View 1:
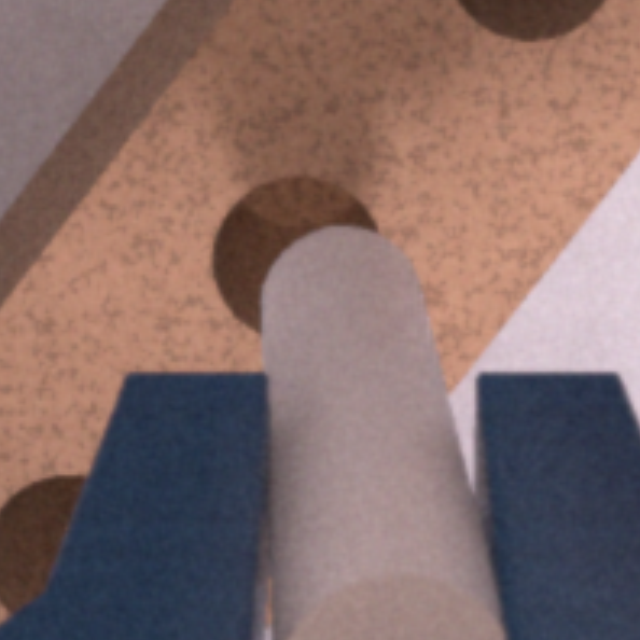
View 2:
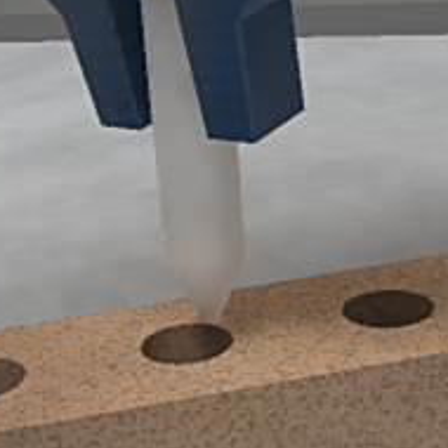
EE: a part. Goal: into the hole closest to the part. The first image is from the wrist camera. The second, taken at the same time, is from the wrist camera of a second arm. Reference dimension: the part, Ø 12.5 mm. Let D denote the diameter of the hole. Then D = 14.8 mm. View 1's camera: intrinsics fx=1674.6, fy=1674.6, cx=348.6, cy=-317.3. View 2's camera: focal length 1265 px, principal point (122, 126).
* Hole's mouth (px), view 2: (186, 343)
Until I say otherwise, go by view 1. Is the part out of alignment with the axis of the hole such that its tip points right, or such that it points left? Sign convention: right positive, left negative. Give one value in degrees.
-2
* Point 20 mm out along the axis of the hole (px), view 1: (296, 375)
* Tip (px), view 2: (210, 319)
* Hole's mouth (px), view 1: (298, 259)
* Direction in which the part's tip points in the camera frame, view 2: [0.10, 0.95, 0.30]
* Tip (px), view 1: (333, 243)
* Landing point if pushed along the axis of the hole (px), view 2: (213, 340)
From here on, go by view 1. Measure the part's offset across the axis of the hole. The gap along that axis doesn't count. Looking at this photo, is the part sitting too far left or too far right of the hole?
It's sitting too far right.
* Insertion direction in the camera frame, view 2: [0.12, 0.96, 0.26]
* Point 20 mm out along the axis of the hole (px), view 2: (172, 224)
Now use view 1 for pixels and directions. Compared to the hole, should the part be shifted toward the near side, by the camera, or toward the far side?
Toward the far side, 2.9 mm.
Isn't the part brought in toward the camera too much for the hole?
Yes
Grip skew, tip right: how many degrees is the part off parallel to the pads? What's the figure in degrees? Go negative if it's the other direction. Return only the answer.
-4
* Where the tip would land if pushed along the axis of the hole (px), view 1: (333, 226)
